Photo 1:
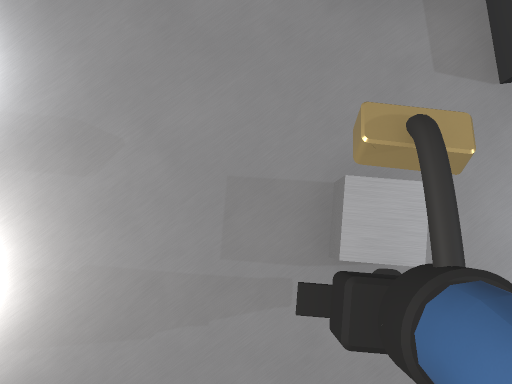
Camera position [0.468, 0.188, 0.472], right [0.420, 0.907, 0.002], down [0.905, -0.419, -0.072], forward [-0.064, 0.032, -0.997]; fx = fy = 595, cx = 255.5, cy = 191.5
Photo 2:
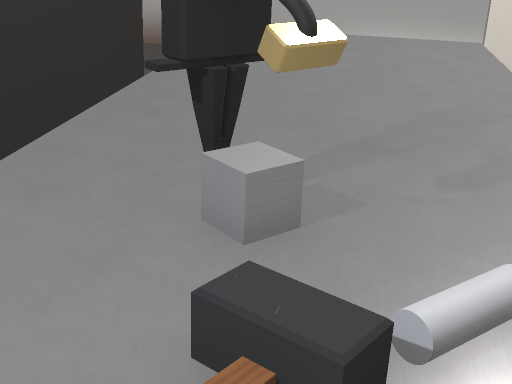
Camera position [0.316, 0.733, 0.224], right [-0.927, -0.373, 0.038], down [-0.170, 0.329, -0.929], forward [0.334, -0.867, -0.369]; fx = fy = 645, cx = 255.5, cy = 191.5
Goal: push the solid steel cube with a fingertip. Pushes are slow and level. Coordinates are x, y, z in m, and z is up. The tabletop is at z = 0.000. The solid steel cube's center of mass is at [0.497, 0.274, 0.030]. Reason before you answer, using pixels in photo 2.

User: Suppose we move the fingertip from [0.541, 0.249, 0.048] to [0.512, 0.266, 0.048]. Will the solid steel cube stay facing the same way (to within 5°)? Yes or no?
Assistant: Center of mass: [251, 190]
Path: [216, 152] to [239, 163]
The line of the push goes through the center of mass.
That leaves almost no lever to turn it.
Answer: Yes
